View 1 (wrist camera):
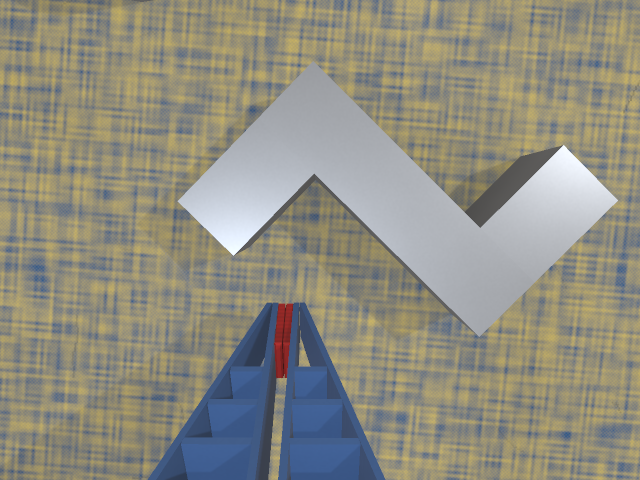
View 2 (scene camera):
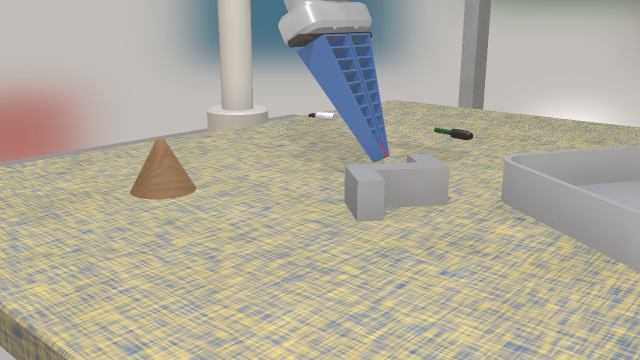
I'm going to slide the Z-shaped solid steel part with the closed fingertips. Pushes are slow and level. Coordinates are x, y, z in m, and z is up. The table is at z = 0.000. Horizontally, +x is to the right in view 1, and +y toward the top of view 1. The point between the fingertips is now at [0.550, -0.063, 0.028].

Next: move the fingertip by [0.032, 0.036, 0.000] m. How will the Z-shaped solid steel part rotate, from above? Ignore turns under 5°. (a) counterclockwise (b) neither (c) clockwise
b
